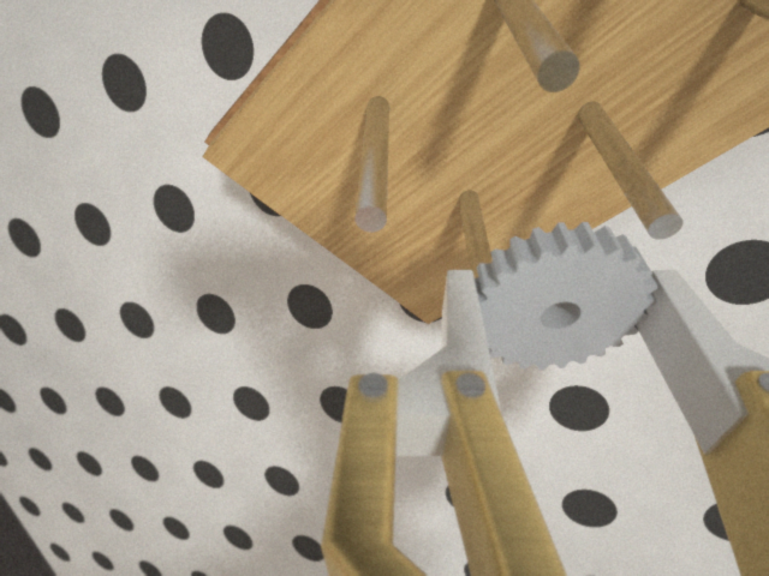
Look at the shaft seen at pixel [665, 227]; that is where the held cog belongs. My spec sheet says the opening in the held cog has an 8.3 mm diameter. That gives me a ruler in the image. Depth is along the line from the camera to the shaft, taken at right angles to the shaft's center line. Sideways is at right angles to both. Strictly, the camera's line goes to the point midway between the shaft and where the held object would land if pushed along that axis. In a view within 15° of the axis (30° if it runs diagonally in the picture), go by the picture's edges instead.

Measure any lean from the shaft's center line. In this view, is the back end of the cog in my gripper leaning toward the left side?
No
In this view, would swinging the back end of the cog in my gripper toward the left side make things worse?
No
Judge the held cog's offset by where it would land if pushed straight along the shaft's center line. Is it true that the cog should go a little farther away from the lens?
No
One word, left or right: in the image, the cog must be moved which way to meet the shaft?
right
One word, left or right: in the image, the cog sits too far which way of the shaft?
left
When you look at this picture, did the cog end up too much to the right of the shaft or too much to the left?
left
